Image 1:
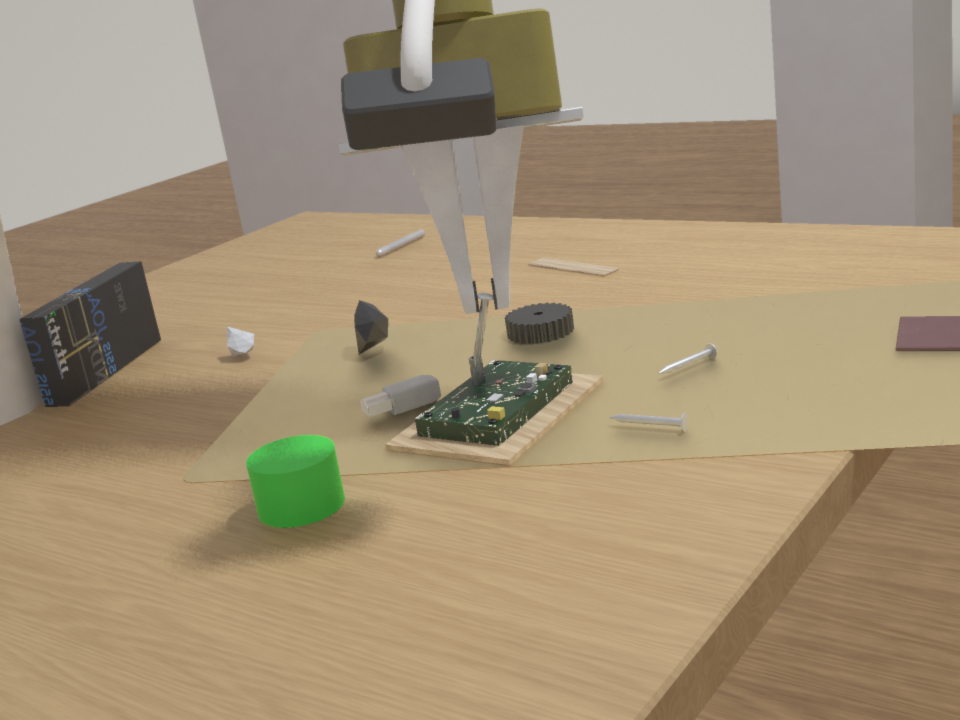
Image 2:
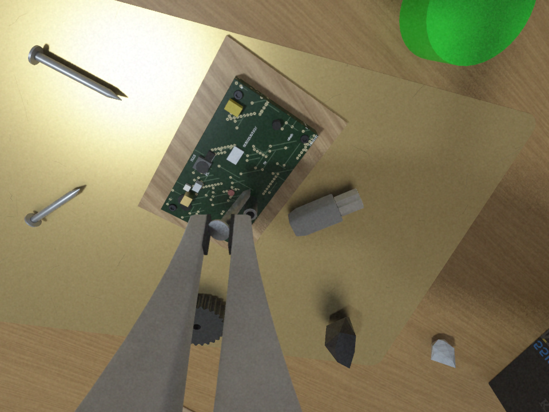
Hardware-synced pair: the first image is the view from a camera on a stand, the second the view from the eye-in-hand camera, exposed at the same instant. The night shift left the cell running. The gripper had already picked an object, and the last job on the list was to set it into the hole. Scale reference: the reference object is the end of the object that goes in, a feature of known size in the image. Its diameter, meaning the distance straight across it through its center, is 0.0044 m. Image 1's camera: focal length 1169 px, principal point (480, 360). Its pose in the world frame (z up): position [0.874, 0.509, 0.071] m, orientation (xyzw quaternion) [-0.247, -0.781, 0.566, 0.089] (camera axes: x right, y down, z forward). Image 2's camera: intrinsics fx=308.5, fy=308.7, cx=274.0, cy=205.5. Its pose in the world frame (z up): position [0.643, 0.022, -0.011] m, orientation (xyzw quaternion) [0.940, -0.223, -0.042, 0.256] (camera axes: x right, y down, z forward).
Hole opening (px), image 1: (475, 357)
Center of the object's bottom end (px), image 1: (475, 366)
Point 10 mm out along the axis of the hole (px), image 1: (472, 341)
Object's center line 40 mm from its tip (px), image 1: (485, 299)
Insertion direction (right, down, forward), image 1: [0.14, 0.93, 0.34]
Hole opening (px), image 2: (250, 215)
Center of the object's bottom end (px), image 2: (249, 189)
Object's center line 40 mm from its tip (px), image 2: (220, 227)
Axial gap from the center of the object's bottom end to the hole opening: 0.2 mm
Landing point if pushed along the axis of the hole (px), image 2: (250, 189)
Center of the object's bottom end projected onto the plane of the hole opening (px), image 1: (475, 367)

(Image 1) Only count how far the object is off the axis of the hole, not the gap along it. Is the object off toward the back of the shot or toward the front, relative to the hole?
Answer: Toward the front

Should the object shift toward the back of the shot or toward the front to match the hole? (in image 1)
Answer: Toward the back

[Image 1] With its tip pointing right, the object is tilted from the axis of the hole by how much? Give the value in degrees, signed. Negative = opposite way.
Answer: -16

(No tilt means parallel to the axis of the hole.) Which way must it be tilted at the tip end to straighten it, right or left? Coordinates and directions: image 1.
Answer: right

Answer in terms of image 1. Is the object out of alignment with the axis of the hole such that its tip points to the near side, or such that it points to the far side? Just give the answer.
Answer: Far side

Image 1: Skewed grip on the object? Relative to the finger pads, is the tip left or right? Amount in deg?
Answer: Left, 16°
